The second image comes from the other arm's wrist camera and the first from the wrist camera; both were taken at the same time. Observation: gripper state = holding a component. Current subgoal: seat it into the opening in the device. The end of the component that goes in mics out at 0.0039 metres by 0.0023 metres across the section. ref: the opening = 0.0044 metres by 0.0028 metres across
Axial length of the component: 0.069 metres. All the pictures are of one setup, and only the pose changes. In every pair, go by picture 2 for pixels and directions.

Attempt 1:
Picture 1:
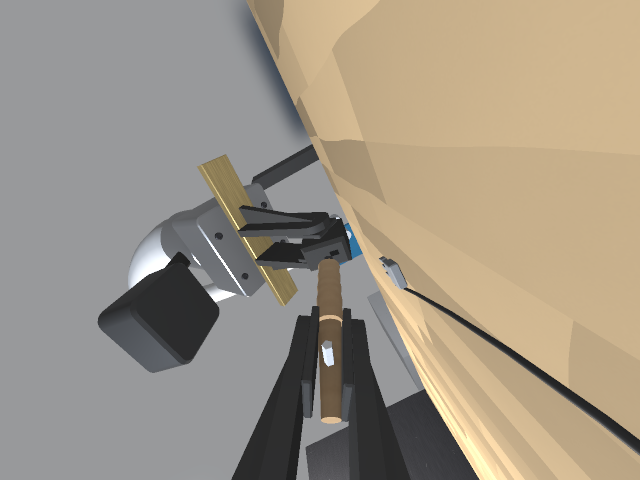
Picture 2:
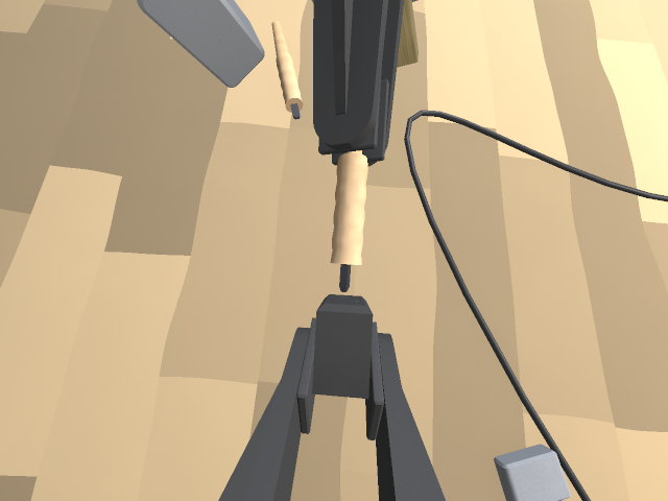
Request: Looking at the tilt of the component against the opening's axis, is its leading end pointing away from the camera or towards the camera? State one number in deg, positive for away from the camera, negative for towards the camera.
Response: 0.0
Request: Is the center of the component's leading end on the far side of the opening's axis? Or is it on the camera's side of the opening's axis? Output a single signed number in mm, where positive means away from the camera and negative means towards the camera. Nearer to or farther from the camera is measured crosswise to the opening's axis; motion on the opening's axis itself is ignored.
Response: -3
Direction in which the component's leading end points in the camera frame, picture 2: [-0.07, 1.00, -0.01]

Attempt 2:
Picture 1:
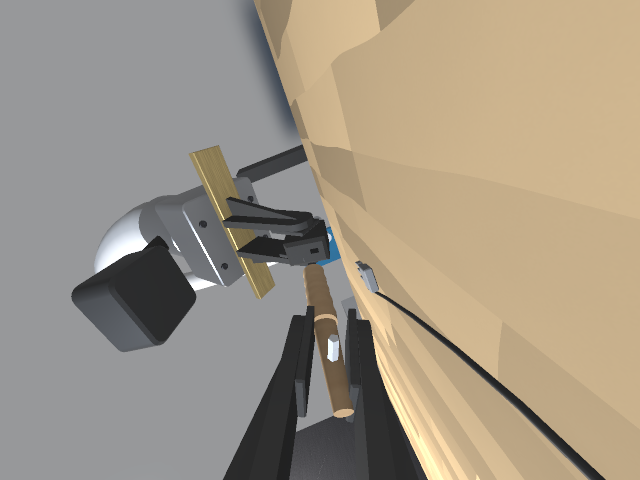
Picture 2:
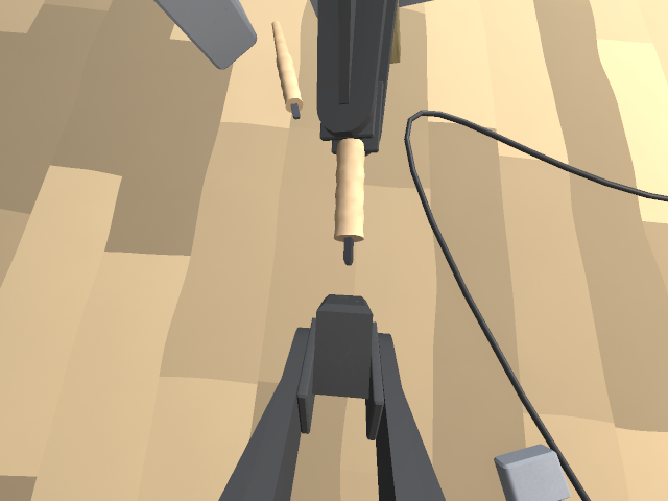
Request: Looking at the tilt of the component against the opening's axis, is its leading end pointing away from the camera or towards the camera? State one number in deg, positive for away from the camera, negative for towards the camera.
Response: -8.9
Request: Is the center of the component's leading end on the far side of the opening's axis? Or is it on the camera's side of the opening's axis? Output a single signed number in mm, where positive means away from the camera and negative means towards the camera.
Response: -1
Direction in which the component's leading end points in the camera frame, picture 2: [-0.03, 0.99, -0.17]

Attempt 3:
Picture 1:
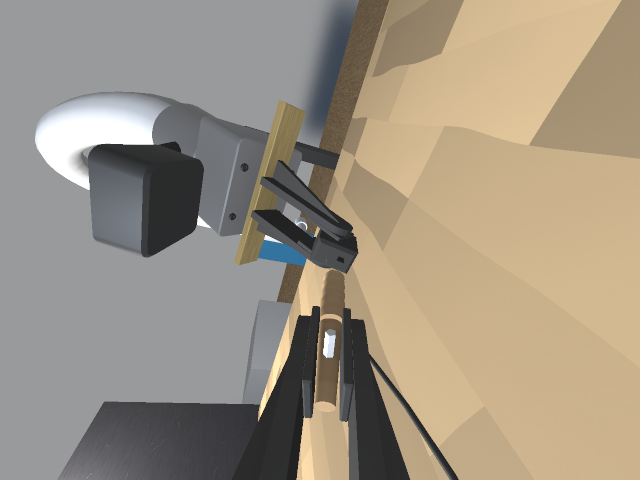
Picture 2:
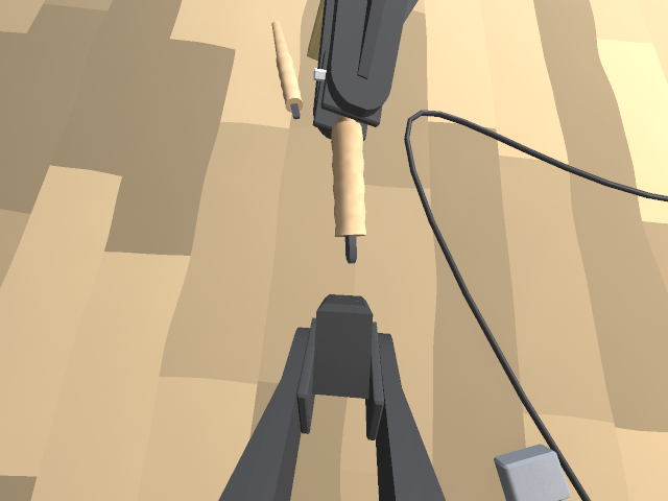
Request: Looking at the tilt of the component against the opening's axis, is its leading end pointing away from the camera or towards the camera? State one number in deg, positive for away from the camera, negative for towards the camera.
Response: 2.5
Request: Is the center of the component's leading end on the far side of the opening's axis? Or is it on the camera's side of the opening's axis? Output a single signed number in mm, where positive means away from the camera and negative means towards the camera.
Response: -3
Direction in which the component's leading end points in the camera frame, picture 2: [0.04, 1.00, 0.03]
